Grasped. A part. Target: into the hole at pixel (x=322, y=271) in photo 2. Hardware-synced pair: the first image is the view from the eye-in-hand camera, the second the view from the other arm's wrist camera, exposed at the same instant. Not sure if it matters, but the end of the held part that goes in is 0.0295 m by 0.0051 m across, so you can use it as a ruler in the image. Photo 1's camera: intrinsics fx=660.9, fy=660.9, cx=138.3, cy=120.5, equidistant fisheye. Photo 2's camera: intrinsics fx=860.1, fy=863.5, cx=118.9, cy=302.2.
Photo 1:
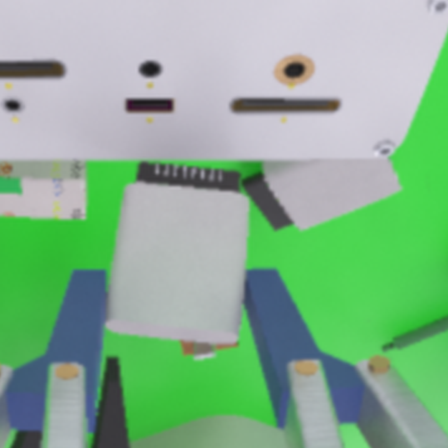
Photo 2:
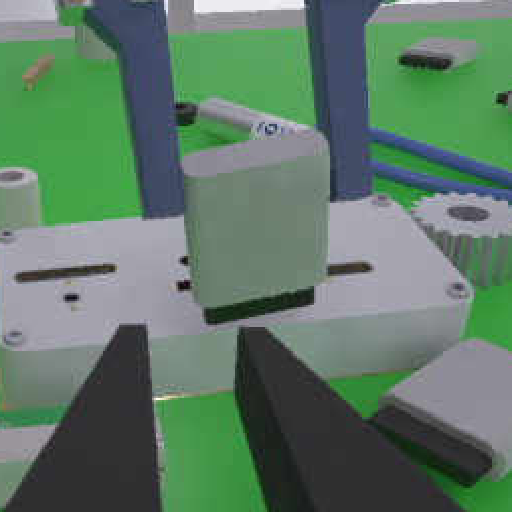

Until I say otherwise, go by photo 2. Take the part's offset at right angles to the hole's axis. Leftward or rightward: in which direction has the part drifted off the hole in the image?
Leftward
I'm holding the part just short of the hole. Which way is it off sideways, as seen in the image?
Left.
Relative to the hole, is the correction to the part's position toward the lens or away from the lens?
Away from the lens
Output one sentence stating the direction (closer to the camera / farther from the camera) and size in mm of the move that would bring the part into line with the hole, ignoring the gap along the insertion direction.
Move it 29.3 mm farther from the camera.
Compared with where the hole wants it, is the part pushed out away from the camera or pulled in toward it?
Pulled in
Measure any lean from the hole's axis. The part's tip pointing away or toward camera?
away
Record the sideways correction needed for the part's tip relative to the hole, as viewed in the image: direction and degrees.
Left, 4.4°
